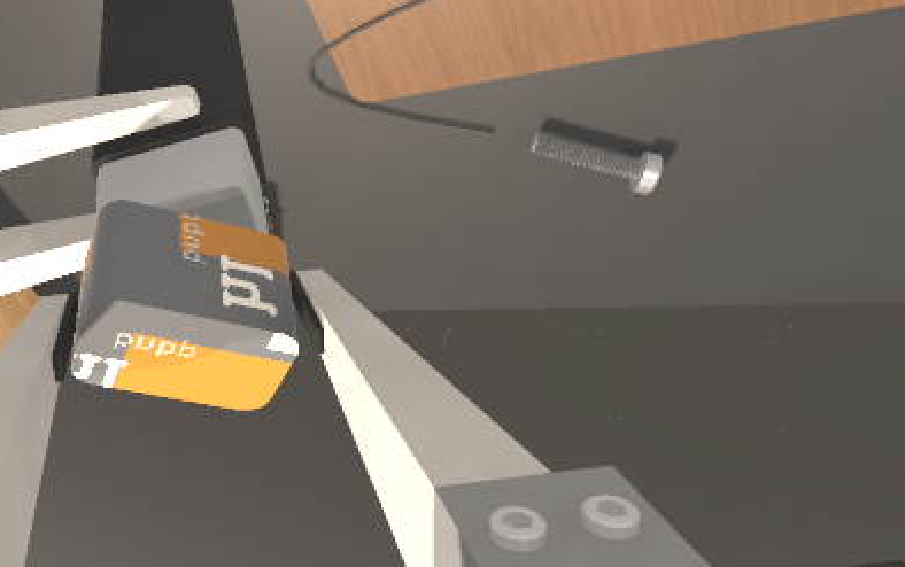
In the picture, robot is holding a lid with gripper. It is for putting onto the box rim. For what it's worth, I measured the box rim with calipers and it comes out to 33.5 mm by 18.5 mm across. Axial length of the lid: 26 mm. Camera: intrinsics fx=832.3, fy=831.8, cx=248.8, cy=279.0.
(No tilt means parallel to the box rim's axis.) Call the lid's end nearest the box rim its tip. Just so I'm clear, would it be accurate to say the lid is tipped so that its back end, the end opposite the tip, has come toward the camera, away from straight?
No

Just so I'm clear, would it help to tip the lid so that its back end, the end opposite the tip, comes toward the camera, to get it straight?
Yes

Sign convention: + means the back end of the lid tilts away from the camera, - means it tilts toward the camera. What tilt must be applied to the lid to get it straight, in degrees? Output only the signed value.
-2

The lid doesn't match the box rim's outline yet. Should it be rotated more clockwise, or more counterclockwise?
It should be rotated more counterclockwise.

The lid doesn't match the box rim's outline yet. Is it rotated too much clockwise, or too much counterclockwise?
It's rotated too much clockwise.

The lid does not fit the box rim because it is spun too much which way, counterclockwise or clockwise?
clockwise

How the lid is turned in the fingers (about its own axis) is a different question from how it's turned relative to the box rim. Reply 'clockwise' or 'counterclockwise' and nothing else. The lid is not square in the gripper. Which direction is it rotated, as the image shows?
clockwise

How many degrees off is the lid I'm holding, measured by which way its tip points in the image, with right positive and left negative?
3°

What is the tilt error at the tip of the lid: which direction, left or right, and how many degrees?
Right, 3°
